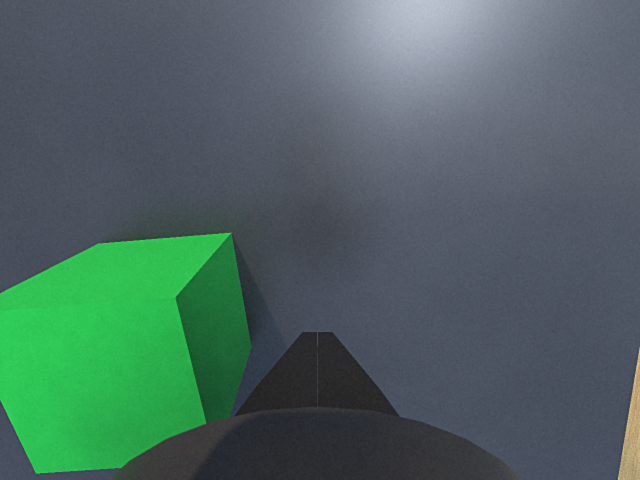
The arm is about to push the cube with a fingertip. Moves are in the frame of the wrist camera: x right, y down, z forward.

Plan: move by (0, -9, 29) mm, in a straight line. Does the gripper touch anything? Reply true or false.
false
